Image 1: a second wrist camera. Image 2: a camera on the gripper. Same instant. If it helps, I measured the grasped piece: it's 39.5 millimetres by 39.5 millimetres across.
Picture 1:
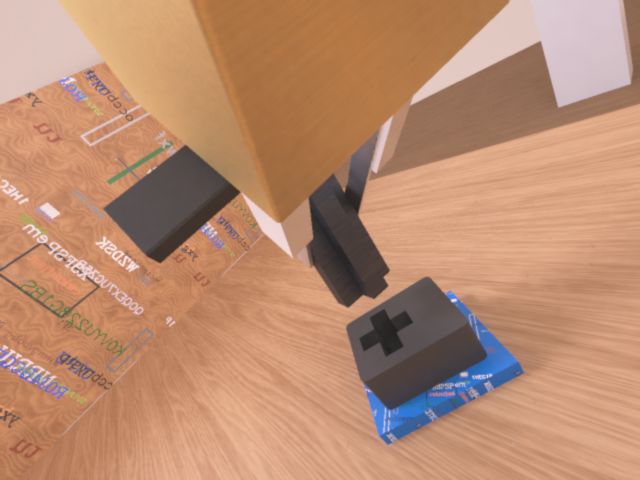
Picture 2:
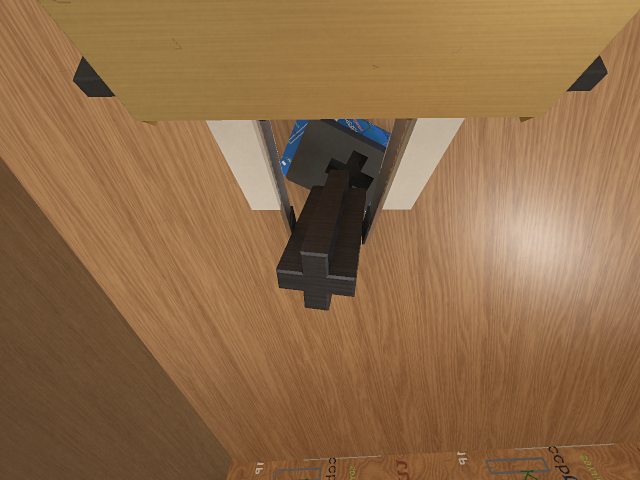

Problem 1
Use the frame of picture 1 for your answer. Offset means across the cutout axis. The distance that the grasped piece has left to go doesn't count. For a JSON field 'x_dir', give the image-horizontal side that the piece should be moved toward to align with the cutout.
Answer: left
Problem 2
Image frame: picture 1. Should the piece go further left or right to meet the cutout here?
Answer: left
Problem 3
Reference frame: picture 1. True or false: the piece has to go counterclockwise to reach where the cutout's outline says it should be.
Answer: False.
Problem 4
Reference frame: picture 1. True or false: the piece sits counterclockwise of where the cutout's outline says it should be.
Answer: True.
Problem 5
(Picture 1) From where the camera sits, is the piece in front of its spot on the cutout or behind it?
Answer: behind
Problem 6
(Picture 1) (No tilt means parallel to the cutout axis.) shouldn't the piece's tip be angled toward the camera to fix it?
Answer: no
